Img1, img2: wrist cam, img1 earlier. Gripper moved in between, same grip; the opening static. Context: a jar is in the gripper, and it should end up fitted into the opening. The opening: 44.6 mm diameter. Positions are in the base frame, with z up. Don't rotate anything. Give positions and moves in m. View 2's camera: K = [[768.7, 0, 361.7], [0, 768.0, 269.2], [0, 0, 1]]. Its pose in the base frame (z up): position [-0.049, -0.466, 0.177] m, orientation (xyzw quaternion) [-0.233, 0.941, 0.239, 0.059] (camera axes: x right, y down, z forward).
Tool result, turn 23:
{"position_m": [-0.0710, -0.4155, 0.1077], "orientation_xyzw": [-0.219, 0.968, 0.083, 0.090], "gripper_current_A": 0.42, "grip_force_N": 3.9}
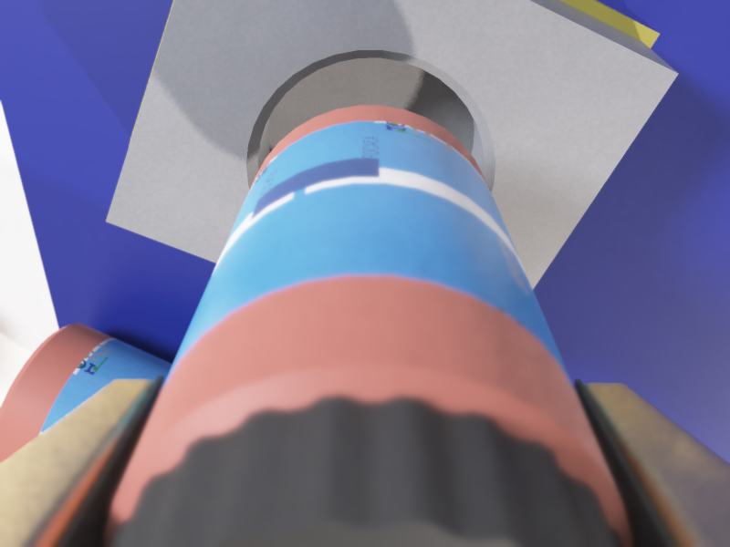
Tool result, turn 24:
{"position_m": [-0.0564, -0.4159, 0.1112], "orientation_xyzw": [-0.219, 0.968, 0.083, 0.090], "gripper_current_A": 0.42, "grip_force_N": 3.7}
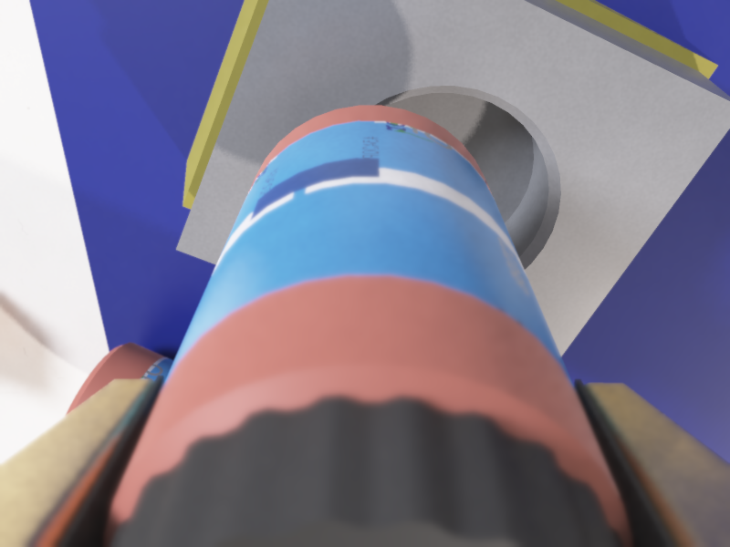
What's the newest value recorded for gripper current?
0.42 A

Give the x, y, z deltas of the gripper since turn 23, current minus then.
[0.0146, -0.0004, 0.0035]

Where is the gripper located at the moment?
[-0.0564, -0.4159, 0.1112]
